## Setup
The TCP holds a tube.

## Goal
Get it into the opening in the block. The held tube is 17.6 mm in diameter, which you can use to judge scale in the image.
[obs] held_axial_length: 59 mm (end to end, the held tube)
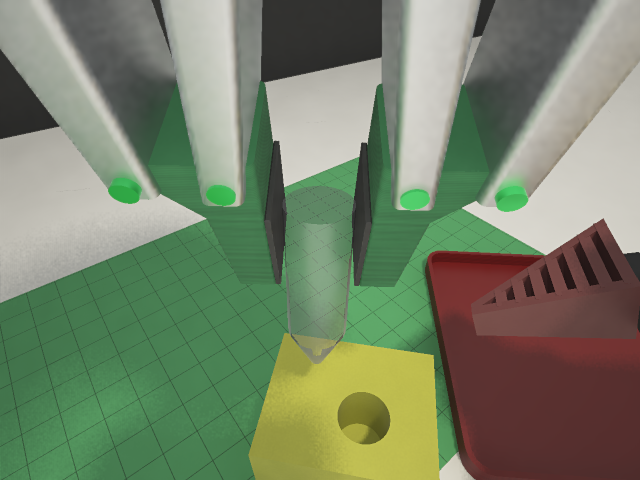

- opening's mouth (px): (363, 416)
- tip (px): (316, 358)
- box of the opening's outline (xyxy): [337, 391, 390, 444]
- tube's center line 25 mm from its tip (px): (317, 304)
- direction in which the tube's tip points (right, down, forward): [-0.02, 0.81, 0.59]
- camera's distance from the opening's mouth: 15.3 cm
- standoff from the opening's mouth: 25.8 mm
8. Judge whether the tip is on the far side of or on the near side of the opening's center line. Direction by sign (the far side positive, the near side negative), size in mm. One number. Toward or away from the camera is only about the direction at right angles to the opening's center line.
5.4
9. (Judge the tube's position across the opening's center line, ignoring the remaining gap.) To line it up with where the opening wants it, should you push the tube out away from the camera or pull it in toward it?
Pull in
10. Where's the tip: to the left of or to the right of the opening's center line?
left
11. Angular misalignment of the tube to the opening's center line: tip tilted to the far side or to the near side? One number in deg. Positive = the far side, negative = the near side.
-4
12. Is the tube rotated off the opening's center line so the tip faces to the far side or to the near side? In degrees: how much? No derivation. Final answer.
near side, 4 deg
